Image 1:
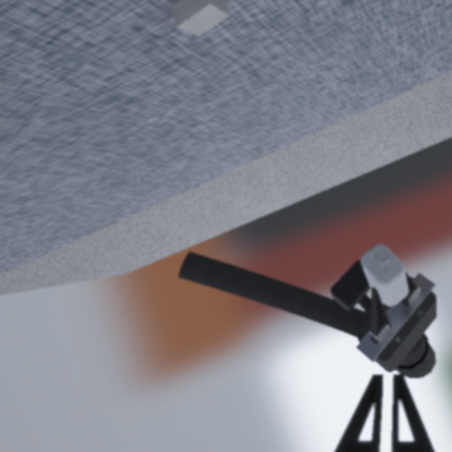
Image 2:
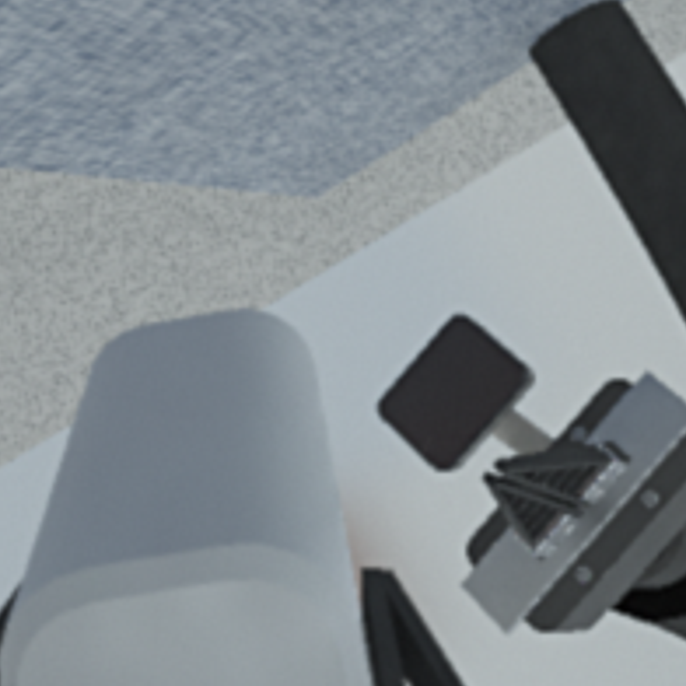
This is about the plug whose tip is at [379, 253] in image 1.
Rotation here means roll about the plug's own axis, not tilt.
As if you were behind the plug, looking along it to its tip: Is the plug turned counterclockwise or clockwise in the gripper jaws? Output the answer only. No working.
counterclockwise
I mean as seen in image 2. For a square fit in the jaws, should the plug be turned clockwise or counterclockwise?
clockwise
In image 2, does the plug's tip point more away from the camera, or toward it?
away
